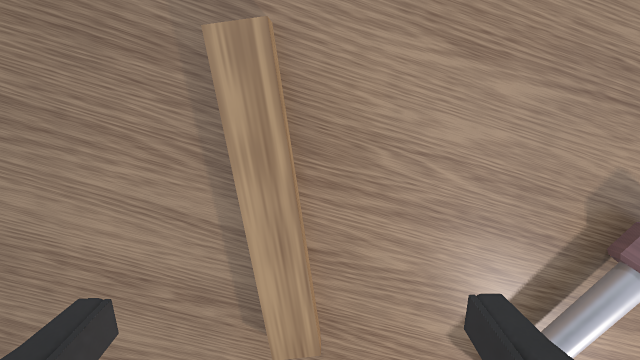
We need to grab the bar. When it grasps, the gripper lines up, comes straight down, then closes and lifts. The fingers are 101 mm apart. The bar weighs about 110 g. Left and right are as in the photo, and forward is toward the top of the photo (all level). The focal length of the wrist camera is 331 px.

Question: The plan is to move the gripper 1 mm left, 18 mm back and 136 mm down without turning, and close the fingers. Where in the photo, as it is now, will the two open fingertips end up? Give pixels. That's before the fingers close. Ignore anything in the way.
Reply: [232, 204] and [377, 203]

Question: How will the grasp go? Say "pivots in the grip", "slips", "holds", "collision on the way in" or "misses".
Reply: holds

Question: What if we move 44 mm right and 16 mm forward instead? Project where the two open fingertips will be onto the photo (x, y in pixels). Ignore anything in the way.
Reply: [268, 267] and [630, 263]
